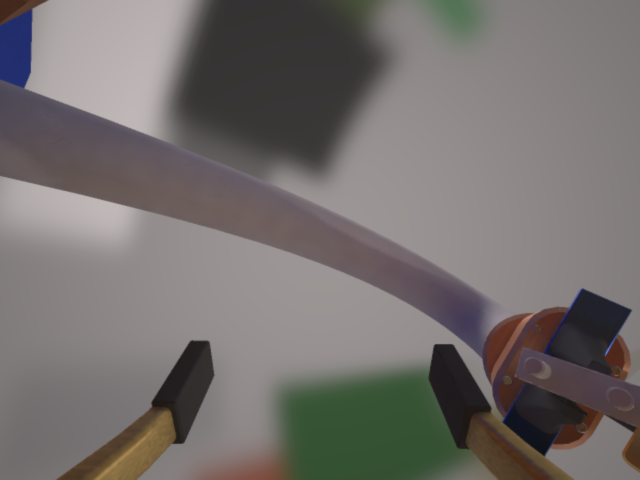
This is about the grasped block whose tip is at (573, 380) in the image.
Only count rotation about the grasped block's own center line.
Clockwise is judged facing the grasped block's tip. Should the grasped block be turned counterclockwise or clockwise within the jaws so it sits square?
Clockwise
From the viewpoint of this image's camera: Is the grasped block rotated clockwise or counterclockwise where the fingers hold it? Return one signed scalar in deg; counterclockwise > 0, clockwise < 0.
13
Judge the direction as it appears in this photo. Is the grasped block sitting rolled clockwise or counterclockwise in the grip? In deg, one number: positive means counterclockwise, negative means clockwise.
13
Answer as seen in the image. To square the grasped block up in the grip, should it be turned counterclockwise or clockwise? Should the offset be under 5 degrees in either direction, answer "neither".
Clockwise
